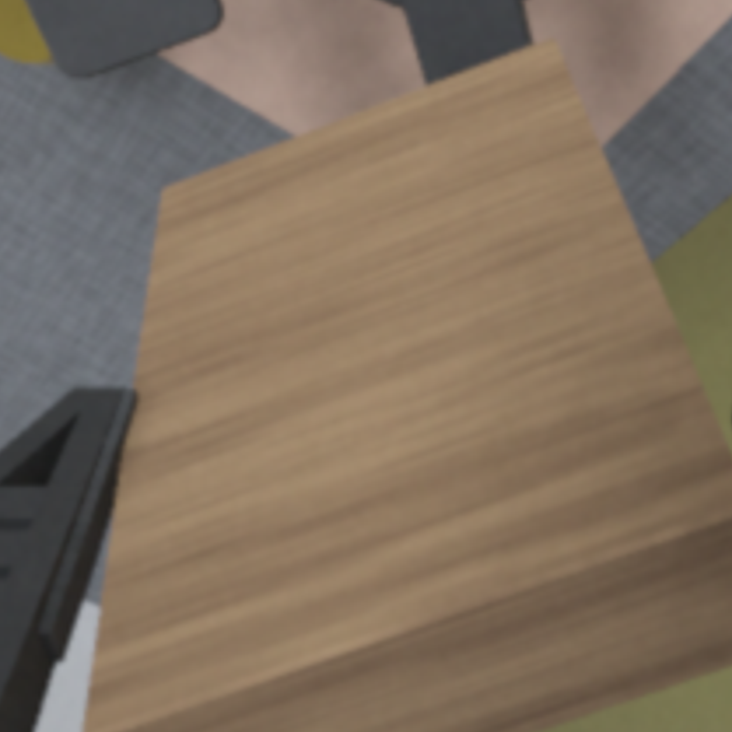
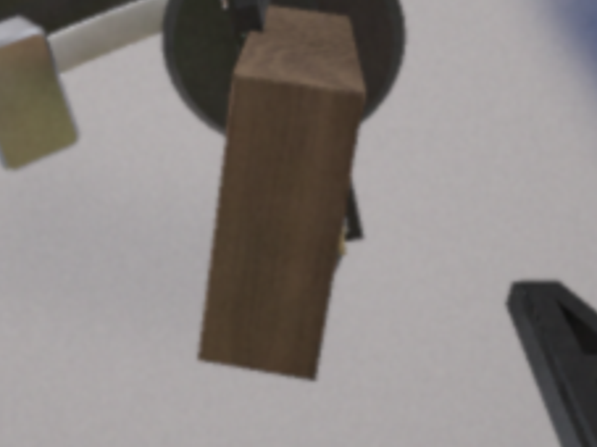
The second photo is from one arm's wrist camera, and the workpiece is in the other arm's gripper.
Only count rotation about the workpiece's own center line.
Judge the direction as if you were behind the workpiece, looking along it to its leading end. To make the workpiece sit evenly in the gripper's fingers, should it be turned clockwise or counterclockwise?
clockwise
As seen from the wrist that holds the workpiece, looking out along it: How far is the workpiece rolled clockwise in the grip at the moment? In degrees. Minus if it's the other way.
-19.5
